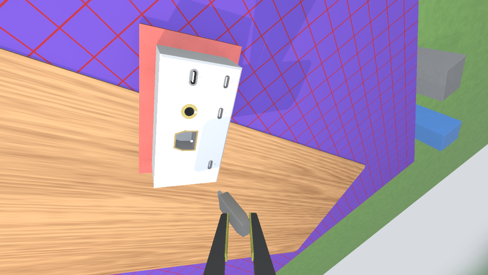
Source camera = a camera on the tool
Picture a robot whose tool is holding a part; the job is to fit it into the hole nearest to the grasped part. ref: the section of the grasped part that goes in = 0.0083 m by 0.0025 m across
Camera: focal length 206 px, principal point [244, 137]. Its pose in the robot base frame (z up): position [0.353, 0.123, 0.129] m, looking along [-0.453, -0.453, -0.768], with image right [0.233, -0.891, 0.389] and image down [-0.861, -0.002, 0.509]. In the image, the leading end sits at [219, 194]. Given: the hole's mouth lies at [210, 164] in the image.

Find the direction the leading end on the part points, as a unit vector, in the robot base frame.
[-0.14, 0.15, -0.98]
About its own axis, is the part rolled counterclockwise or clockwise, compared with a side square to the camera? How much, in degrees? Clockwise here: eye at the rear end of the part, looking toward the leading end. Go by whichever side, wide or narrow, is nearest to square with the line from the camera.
Unclear from this view: somewhere between 47 deg clockwise and 15 deg clockwise. I'd look again from closer, or from another side.
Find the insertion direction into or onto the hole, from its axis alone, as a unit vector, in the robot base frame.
[0.00, 0.00, -1.00]
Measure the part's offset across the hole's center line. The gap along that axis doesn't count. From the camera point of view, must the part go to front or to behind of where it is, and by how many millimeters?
To front, 4 mm
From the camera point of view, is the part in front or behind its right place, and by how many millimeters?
Behind, 4 mm
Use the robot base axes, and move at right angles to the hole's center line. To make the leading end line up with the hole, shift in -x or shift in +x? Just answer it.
+x
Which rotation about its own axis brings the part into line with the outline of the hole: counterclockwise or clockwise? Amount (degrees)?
Unclear from this view: probably between 25 deg clockwise and 8 deg counterclockwise. A closer look or another angle would help.
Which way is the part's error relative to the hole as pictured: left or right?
Left
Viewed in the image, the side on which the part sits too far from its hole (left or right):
Left
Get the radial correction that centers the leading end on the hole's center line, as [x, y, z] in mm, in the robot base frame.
[4.8, -0.5, 0.0]
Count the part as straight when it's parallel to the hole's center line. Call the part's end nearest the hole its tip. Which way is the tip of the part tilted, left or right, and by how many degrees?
Left, 11 degrees
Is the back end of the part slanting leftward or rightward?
It slants rightward.
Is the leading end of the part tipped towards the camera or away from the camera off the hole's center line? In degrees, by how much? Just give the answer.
Away, 4 deg
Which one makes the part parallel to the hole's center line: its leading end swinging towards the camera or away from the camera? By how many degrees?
Towards, 4 deg
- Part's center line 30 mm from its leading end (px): [240, 221]
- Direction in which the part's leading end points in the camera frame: [-0.54, -0.37, 0.75]
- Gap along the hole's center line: 31 mm
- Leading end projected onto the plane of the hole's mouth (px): [208, 169]
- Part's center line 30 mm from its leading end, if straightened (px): [232, 228]
